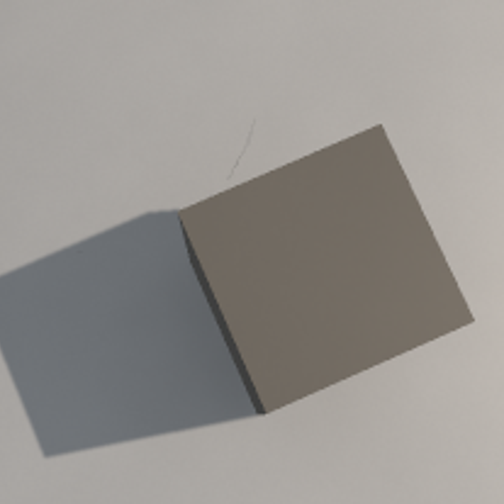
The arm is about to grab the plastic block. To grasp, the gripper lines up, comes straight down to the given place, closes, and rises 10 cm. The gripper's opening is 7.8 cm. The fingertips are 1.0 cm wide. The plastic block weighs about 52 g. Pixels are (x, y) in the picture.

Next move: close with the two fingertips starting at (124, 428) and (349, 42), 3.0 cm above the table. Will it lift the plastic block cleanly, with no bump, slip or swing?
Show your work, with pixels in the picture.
Way in: clear.
The fingers overlap it by 2.0 cm from their tips.
They only catch its edge, so the first finger pushes it aside.
Answer: No.
